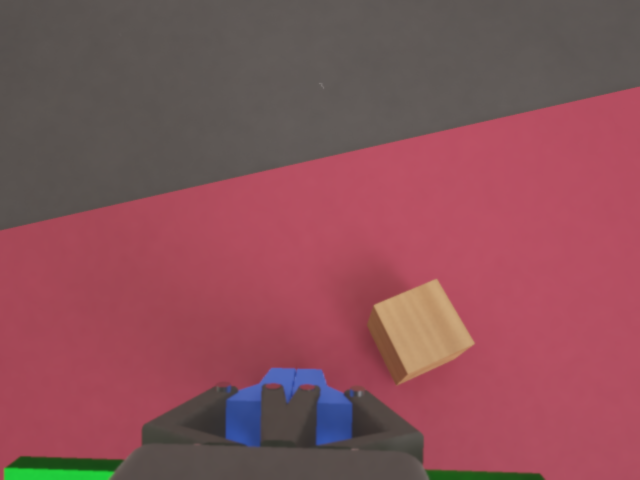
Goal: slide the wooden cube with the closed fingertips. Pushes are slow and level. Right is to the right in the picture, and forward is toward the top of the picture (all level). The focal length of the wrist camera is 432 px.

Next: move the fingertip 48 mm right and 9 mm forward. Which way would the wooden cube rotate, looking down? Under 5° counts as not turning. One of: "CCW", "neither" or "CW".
CCW

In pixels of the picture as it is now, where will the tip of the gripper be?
(426, 363)

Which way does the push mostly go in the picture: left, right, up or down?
right

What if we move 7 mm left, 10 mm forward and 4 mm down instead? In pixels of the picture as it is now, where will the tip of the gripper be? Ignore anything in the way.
(279, 362)

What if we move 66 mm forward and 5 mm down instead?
(300, 233)

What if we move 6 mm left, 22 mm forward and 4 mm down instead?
(283, 333)
